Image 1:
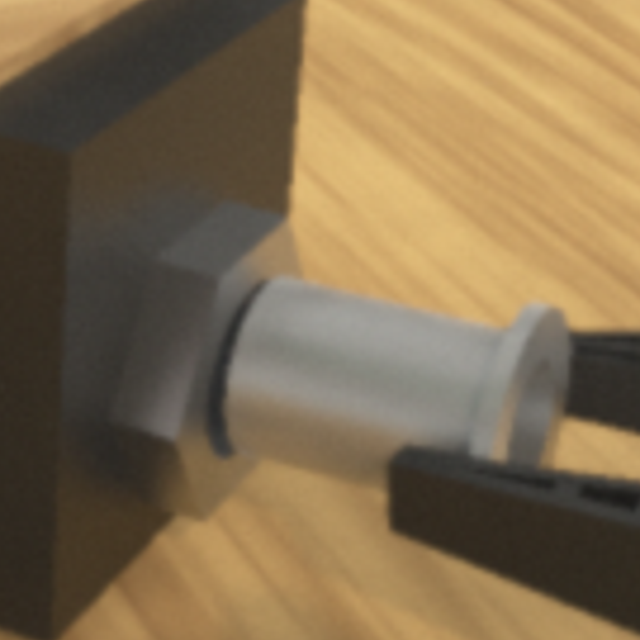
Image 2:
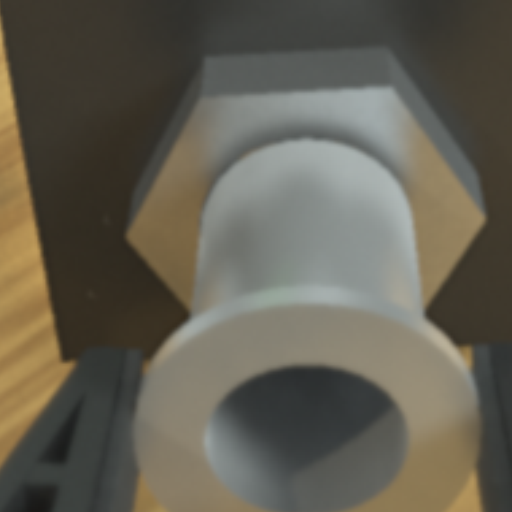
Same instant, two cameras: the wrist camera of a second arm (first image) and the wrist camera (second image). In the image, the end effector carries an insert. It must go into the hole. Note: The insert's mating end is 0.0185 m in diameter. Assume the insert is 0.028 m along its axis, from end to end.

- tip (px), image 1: (265, 365)
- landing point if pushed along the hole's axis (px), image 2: (306, 220)
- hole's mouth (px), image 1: (247, 369)
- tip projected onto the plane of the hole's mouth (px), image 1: (248, 360)
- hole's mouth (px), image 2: (305, 229)
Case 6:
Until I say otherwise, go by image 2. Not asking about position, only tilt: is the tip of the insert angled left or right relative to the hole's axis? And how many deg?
0 degrees
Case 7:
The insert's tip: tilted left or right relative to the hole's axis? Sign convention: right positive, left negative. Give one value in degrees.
0
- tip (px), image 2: (306, 232)
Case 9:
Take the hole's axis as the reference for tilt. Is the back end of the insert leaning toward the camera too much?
Yes
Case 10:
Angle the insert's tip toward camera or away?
toward
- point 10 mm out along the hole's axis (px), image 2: (305, 298)
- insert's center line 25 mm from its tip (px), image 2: (307, 416)
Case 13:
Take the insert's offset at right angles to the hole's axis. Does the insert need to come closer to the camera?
No.
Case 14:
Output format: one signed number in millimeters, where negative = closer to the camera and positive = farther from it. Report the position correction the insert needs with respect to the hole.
1
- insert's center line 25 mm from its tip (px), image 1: (499, 425)
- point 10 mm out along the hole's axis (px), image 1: (337, 396)
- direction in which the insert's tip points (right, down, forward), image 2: [0.07, -0.41, 0.91]
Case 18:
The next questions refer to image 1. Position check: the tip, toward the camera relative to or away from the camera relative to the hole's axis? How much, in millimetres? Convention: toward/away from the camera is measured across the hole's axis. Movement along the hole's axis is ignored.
0 mm
